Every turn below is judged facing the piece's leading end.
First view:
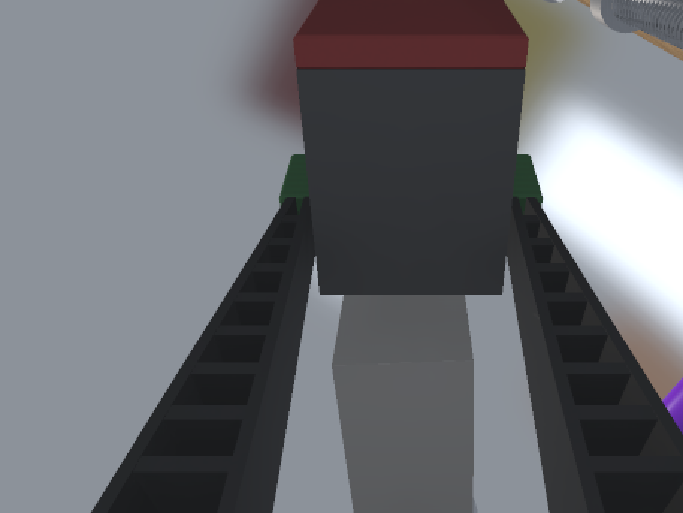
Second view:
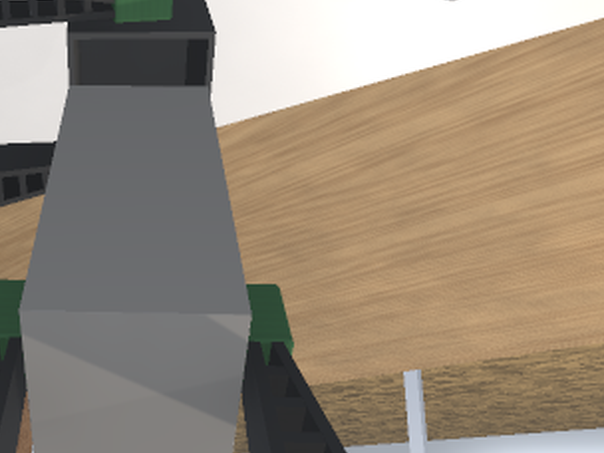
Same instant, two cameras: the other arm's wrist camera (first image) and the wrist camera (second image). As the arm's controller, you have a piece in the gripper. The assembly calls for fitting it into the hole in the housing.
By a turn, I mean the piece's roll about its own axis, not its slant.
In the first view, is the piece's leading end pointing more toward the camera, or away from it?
toward
